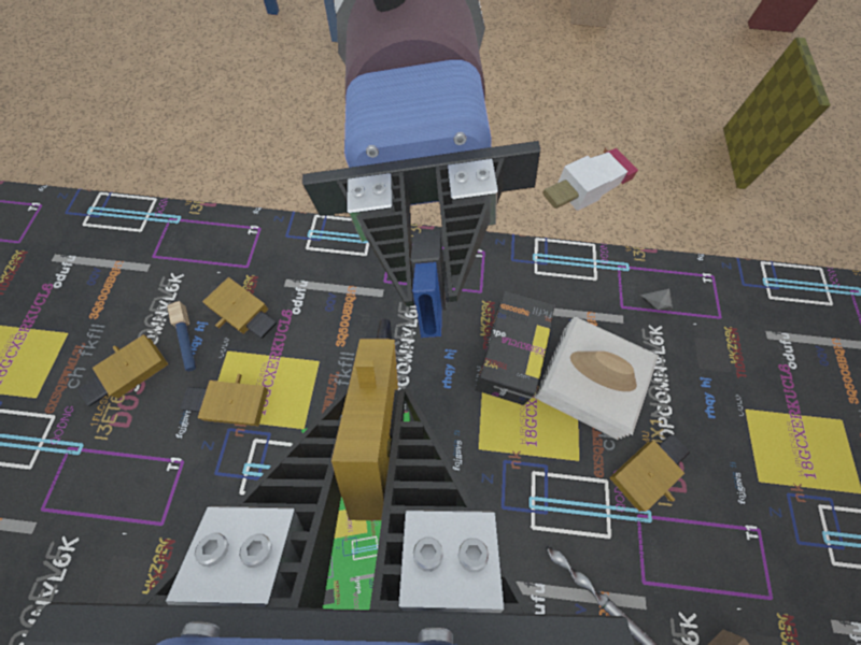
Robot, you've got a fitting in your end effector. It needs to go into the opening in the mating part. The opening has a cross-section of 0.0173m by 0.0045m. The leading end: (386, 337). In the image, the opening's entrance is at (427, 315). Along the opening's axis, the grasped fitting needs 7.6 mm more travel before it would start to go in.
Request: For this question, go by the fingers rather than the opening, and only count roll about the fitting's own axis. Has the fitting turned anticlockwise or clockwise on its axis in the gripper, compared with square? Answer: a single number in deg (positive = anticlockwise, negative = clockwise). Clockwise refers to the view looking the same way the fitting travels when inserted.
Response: 0.0
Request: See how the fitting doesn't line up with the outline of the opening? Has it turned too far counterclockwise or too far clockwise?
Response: clockwise
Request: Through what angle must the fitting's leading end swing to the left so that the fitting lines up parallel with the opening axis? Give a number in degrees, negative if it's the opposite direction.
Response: 0.0
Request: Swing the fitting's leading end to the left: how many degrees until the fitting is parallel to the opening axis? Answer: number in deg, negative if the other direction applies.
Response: 0.0
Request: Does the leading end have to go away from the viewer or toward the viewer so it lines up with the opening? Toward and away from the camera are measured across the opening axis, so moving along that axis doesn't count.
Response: toward
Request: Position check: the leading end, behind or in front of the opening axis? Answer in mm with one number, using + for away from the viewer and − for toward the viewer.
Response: 5
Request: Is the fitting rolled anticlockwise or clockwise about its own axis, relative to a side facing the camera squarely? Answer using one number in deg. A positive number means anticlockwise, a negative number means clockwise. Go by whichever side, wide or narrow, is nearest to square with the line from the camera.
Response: 11.2
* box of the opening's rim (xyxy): [418, 293, 436, 335]
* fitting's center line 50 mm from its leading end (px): (363, 482)
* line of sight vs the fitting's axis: 42.0°
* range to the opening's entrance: 13.7 cm
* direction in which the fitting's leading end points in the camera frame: [0.02, -0.64, 0.77]
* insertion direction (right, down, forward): [0.02, -0.64, 0.77]
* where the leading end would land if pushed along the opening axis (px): (389, 322)
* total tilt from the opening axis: 0.0°
